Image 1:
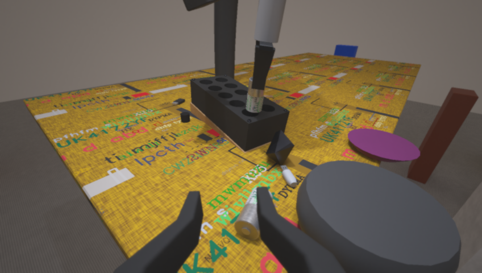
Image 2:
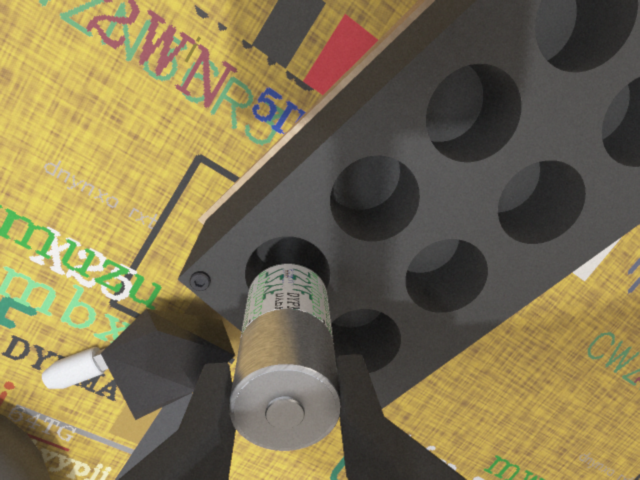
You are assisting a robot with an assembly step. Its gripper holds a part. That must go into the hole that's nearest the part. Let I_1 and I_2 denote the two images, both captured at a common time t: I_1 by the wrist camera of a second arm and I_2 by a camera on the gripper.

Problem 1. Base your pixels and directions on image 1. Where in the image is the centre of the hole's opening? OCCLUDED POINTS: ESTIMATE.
(250, 112)
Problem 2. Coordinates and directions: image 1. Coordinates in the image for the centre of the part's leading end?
(253, 109)
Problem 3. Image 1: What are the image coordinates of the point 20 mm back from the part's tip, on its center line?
(255, 97)
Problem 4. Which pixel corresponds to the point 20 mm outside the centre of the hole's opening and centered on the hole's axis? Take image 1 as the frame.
(251, 101)
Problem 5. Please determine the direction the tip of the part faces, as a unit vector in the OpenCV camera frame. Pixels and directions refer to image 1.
[-0.10, 0.82, 0.57]
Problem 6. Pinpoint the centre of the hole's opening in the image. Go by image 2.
(287, 275)
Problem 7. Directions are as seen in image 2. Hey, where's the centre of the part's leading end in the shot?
(287, 298)
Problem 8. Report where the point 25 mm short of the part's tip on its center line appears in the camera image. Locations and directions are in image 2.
(286, 345)
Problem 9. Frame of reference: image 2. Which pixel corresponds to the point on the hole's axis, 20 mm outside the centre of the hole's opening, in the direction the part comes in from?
(286, 306)
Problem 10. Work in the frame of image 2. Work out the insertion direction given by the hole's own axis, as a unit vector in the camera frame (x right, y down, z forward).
[-0.05, -0.40, 0.91]
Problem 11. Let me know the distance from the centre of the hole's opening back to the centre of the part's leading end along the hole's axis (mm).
7
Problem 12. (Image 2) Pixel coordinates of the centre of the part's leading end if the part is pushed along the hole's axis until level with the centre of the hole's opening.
(288, 288)
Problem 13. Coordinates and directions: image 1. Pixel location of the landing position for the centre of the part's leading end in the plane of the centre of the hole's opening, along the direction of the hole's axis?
(253, 112)
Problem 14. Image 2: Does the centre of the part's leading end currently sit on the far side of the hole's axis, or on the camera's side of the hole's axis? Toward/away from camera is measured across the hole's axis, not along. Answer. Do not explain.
far side
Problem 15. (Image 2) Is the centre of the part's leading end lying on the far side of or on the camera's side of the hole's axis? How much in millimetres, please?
5 mm to the far side
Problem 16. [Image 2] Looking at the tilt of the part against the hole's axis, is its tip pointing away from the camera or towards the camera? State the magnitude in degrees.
0°
